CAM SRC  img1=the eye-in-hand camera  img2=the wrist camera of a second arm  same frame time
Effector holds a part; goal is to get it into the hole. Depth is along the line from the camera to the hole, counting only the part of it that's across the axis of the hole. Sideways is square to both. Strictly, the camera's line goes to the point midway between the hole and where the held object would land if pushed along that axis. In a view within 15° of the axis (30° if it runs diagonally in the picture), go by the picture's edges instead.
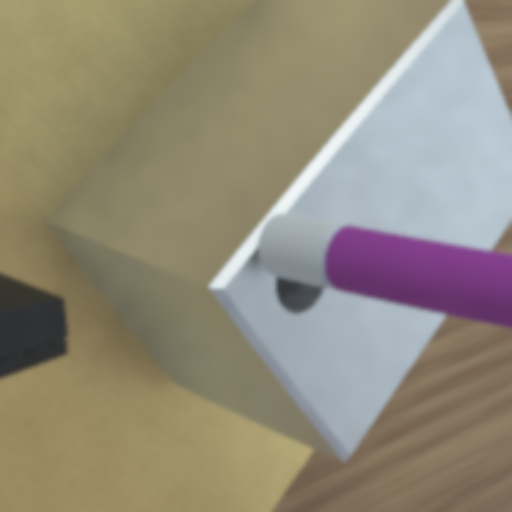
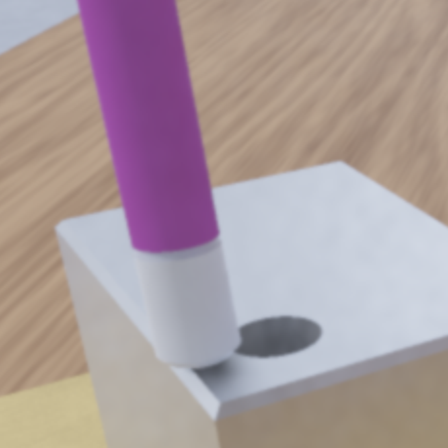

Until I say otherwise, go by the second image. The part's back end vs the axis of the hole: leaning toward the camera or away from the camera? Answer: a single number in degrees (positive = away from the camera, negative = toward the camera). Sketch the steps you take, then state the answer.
If it were straight, the part would be seen about 64° from end-on
It's seen about 69° from end-on
Its back end leans 69 - 64 = 5° away from the camera, so its leading end points toward the camera
So: 5

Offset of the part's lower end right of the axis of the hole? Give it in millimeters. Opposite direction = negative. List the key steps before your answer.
Leading end at [200, 355], hole at [275, 336]
Gap along the axis ≈ 0.6 mm
Pushed straight in, it lands at [201, 360]
Its miss has a component of 76.8 px left
Scale that way ≈ 9.24 px/mm
Offset = 76.8 / 9.24 = 8.3 mm
So: -8.3

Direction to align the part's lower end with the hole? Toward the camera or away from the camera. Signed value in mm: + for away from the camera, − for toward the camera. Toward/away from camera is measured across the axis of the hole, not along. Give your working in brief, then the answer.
The second image: leading end at [200, 355], hole at [275, 336]
The first image: leading end at [274, 243], hole at [301, 278]
Let g be the gap along the axis, d the offset away from the second image's camera, and s the offset to the right in the second image
s ≈ -8.3 mm
In the second image it looks -1.0 mm out along the axis: 0.9 g + 0.43 d + 0.01 s = -1.0
In the first image it looks -3.5 mm across the axis (down is positive): -0.71 d + 0.71 s = -3.5
Solving: g = 0.6 mm, d = -3.4 mm
So: 3.4
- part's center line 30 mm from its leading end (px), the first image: [445, 278]
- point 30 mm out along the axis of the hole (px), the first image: [460, 329]
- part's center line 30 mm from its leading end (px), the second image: [143, 79]
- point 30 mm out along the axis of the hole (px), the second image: [235, 73]
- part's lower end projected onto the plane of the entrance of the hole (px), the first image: [271, 242]

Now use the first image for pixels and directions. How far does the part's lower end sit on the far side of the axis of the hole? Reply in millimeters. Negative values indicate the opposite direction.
-8.2

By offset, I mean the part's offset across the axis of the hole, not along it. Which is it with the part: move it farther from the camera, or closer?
Move it farther from the camera, 8.2 mm.
